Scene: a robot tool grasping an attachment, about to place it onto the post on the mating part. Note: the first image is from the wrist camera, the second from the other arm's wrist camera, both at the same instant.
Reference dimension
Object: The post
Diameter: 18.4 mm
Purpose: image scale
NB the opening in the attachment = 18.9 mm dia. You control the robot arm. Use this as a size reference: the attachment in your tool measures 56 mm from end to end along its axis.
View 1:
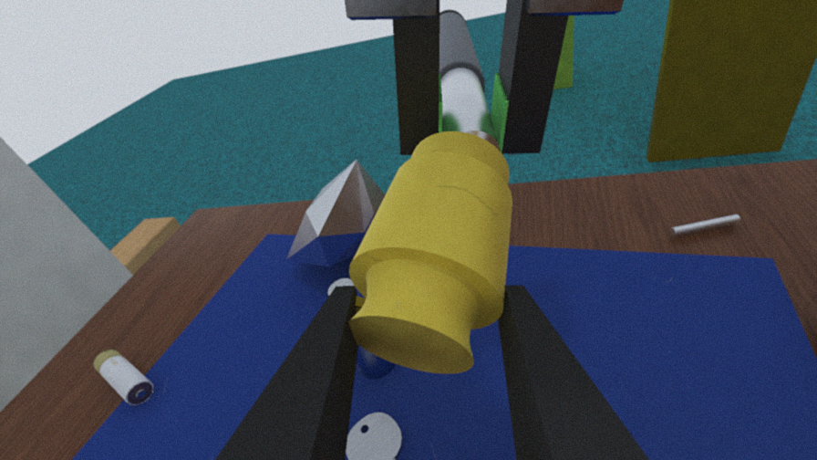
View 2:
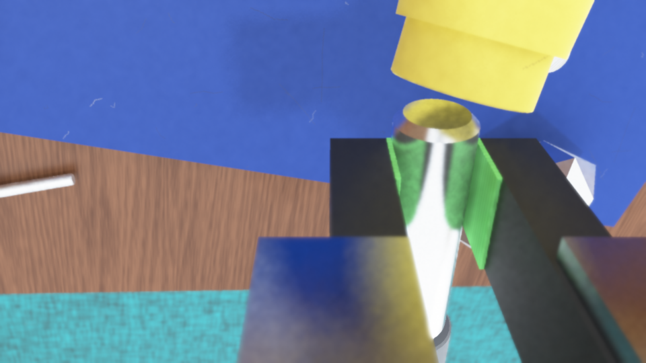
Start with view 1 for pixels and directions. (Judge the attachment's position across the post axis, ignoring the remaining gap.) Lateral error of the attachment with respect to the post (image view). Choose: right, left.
Left

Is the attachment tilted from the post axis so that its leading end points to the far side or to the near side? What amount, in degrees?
Near side, 11.4 deg

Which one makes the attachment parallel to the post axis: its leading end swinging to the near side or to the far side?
Far side

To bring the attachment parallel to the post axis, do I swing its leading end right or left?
Left

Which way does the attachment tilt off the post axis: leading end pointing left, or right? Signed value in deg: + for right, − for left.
16.7
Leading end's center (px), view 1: (459, 170)
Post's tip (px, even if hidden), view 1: (471, 161)
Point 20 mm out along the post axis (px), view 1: (478, 197)
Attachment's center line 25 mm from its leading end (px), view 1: (440, 236)
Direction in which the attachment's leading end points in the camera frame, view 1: [0.26, -0.78, 0.56]
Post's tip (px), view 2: (437, 113)
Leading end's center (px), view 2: (460, 90)
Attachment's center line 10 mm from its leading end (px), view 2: (476, 41)
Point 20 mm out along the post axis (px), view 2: (449, 18)
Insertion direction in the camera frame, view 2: [0.00, 0.84, 0.55]
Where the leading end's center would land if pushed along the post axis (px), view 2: (456, 112)
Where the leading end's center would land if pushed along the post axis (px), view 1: (458, 162)

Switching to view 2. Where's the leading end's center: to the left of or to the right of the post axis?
Right
